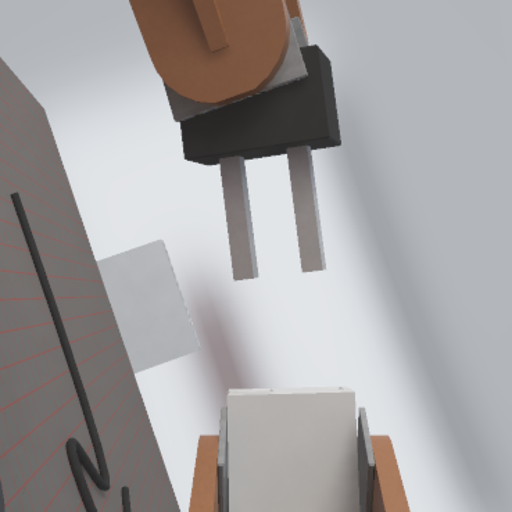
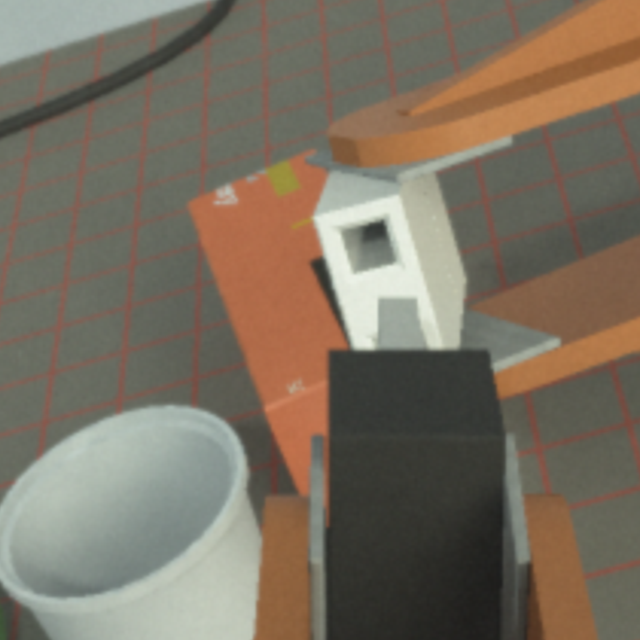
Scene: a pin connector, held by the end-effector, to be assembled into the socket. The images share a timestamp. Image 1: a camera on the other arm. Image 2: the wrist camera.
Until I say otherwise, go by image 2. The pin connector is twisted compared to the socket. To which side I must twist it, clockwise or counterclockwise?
Counterclockwise

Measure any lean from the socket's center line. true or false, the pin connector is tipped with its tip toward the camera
true

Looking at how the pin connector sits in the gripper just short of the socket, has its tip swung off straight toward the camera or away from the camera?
Its tip has swung 3° toward the camera.

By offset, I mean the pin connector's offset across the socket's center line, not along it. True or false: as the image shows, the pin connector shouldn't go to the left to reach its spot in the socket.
False

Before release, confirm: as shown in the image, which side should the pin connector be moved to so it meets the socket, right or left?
Left

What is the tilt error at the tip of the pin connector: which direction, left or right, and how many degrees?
Left, 7°
